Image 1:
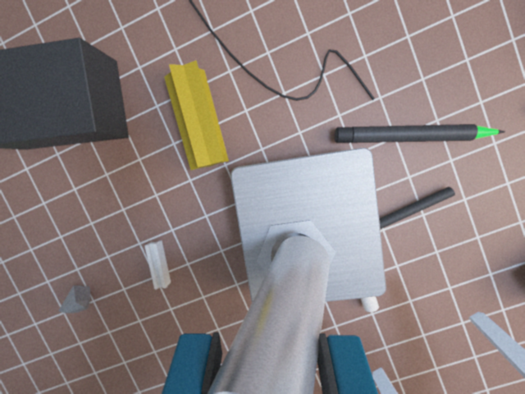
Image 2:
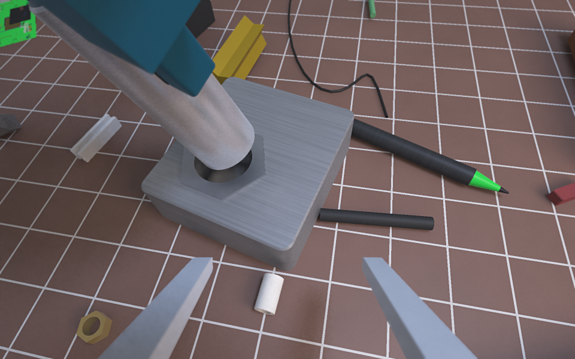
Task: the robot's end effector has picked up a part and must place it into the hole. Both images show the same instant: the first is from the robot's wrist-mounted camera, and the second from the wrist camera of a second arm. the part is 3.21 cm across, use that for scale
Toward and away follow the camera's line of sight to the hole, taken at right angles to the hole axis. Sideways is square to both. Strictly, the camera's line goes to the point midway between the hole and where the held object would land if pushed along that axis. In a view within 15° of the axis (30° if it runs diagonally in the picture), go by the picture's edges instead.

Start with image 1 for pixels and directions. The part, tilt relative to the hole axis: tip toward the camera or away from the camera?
Toward
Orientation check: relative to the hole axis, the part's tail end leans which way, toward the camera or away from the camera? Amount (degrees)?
Away, 10°
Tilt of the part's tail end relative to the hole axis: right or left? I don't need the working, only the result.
Left
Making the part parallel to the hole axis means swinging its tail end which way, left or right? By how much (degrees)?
Right, 16°
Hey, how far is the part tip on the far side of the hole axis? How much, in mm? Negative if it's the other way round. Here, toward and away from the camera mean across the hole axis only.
-2.2
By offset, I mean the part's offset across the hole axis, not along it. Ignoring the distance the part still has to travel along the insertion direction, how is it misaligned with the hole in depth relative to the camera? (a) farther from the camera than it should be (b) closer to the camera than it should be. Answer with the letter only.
b
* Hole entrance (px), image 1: (295, 256)
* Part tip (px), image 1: (302, 259)
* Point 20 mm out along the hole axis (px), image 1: (297, 268)
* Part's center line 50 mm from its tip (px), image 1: (283, 322)
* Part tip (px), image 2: (227, 143)
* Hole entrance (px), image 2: (223, 158)
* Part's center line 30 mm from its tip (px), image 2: (193, 106)
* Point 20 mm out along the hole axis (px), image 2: (214, 134)
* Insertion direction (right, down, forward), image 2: [0.05, 0.54, 0.84]
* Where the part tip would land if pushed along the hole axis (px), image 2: (231, 157)
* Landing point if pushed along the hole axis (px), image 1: (301, 252)
